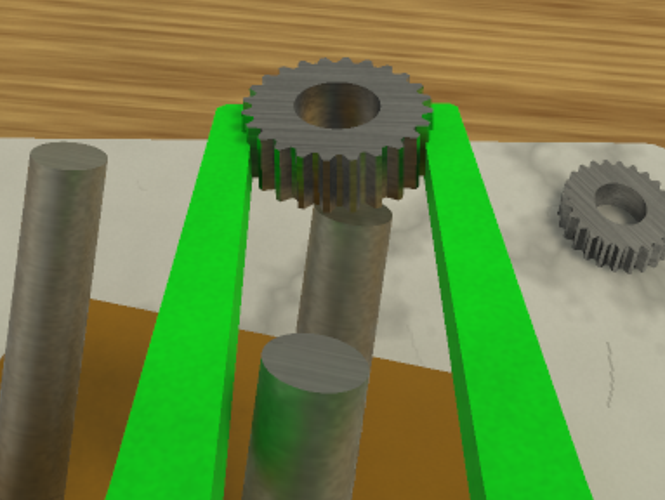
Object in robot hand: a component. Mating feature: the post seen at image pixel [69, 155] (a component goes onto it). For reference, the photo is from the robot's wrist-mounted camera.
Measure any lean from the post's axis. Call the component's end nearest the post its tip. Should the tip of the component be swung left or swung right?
It should be swung left.

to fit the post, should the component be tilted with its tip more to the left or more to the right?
left

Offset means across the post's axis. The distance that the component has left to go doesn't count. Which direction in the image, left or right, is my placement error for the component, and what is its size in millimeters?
Right, 36.3 mm

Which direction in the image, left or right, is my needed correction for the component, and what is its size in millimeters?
Left, 36.3 mm

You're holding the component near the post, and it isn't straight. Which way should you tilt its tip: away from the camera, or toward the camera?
toward

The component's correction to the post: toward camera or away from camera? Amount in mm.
Away from camera, 2.5 mm.

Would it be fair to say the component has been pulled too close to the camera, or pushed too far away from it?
pulled

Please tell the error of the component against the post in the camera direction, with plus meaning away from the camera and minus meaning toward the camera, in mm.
-2.5 mm
